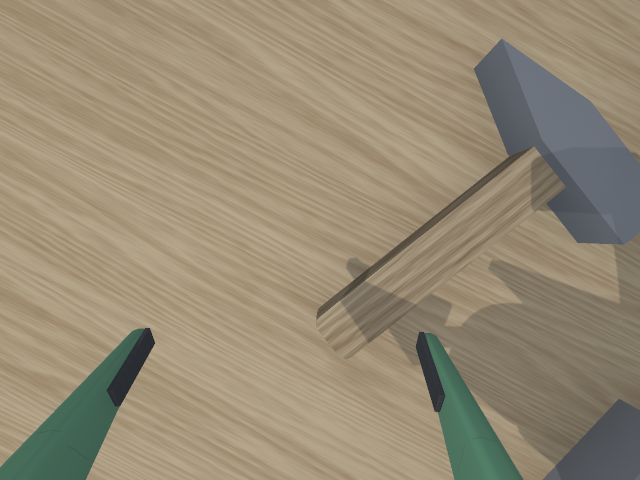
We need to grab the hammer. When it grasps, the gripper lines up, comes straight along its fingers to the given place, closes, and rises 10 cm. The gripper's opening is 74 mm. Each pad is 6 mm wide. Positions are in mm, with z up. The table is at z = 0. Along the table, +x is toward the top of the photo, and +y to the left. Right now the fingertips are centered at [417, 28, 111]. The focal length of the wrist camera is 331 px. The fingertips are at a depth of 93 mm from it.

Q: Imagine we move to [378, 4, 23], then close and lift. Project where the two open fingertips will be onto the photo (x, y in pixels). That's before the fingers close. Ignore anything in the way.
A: [280, 355] and [415, 358]

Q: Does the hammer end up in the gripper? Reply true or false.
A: false

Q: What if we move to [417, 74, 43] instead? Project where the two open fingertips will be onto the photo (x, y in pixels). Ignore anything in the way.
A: [131, 291] and [282, 293]

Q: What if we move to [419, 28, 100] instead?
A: [170, 317] and [407, 321]

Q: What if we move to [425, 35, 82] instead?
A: [175, 289] and [376, 292]

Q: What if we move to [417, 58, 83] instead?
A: [112, 311] and [314, 314]
